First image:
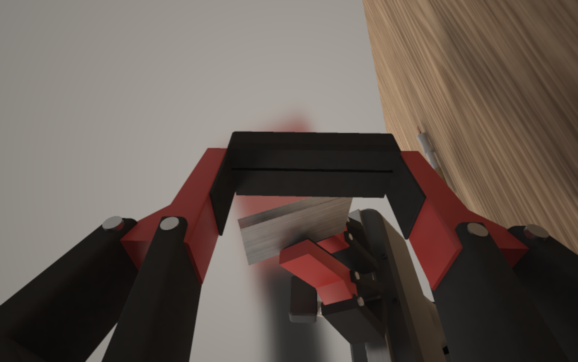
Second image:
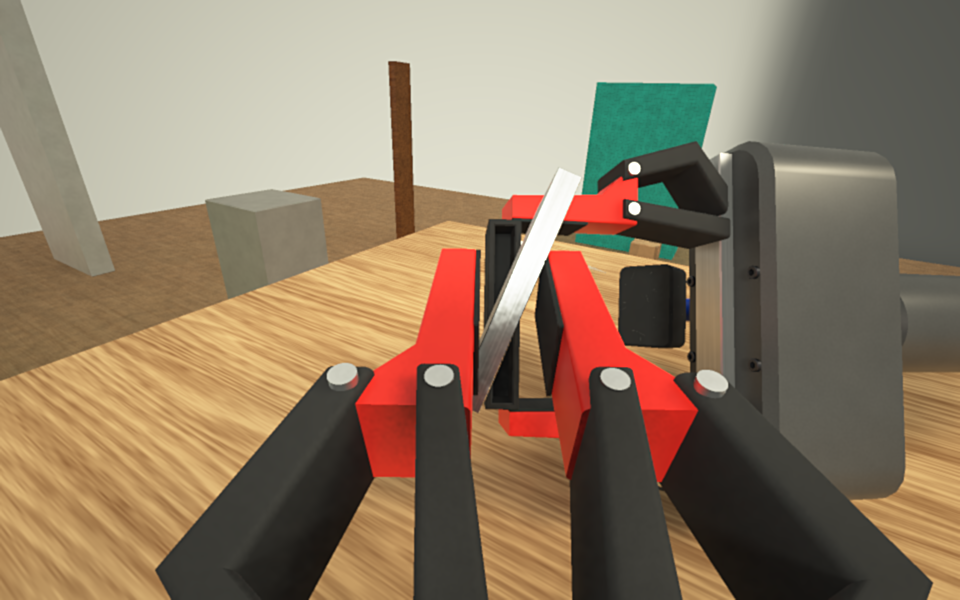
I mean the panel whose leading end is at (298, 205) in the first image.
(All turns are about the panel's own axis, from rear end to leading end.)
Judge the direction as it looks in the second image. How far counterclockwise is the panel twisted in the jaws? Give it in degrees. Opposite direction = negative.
-23
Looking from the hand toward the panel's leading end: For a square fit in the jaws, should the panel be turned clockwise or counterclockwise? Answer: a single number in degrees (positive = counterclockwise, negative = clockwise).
23
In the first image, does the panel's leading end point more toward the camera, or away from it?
Toward
